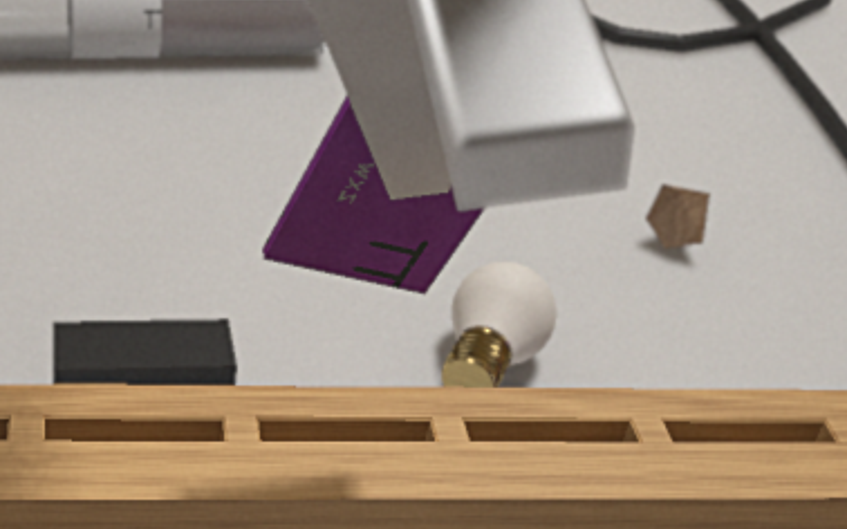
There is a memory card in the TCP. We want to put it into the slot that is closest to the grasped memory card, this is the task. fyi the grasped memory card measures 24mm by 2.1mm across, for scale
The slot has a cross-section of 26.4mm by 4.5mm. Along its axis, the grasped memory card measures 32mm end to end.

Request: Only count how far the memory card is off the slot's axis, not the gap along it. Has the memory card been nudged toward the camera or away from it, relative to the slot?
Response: Toward it

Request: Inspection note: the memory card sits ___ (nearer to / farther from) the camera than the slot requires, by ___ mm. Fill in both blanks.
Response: Nearer to, 1.2 mm

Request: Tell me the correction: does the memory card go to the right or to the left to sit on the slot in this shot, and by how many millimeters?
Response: To the right, 4.1 millimeters

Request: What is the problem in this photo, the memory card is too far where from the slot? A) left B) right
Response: A

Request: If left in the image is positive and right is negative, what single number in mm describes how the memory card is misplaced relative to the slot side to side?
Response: +4.1 mm

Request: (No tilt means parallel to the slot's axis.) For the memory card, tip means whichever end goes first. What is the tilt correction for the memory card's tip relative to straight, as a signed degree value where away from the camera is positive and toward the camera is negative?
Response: -5°

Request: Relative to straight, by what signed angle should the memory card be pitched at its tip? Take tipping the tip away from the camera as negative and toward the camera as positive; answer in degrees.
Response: +5°

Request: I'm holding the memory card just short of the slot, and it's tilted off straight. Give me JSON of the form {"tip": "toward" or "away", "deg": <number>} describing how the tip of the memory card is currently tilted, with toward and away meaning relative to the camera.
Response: {"tip": "away", "deg": 5}

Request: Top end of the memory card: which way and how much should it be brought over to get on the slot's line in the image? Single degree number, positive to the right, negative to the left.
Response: -17°

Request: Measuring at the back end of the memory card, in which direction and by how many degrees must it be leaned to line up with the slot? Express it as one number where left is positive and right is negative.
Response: +17°
